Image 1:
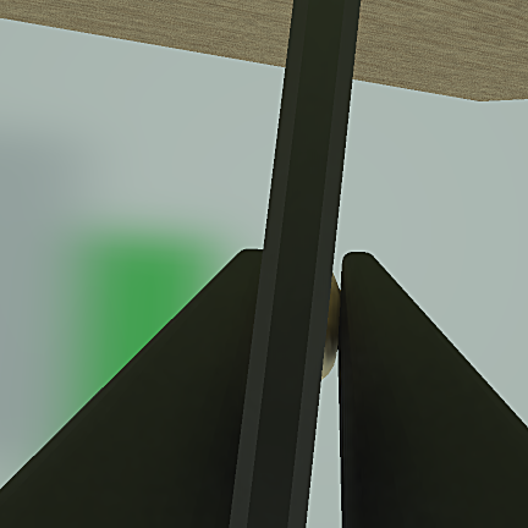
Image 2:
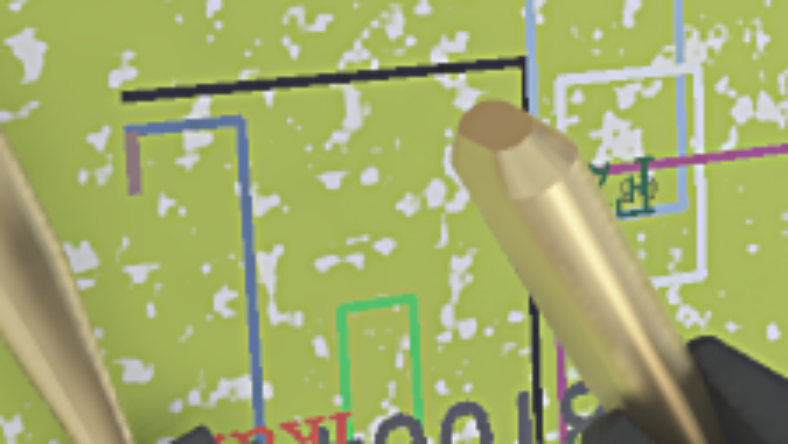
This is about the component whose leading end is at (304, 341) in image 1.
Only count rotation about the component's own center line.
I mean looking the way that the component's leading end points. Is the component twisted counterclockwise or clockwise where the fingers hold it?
Clockwise

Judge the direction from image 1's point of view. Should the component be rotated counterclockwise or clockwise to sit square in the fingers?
Counterclockwise
